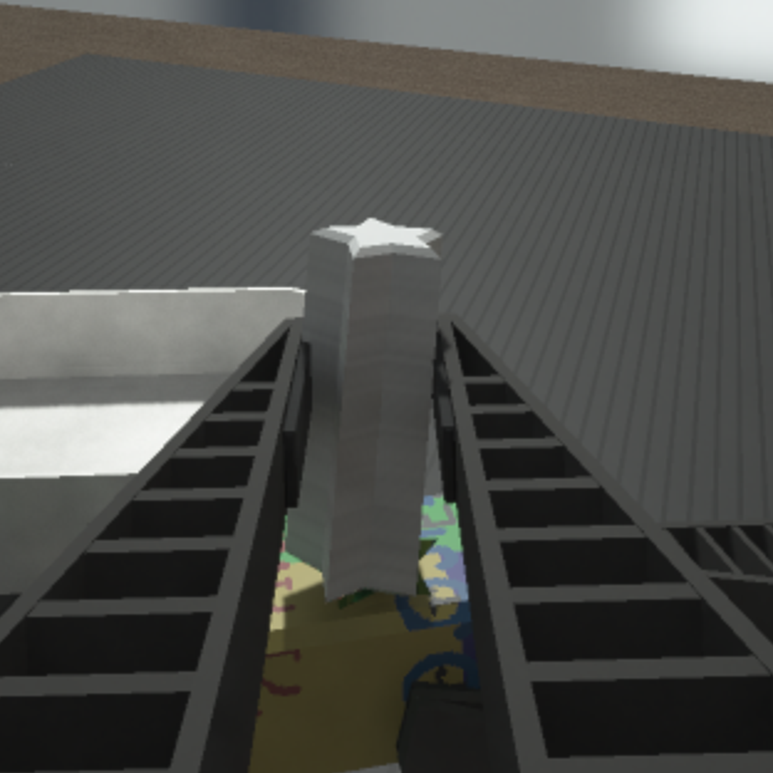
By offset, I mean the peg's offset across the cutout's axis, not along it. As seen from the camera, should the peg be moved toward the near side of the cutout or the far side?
far
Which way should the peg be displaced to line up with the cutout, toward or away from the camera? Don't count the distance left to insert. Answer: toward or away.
away
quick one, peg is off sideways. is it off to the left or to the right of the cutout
to the left
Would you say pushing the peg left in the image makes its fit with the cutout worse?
Yes
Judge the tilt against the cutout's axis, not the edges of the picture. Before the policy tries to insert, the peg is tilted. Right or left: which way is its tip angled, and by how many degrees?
Left, 6 degrees
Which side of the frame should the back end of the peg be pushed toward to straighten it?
Left
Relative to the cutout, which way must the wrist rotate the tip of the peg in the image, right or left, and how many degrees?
Right, 6 degrees
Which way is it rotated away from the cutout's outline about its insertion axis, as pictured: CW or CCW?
CCW
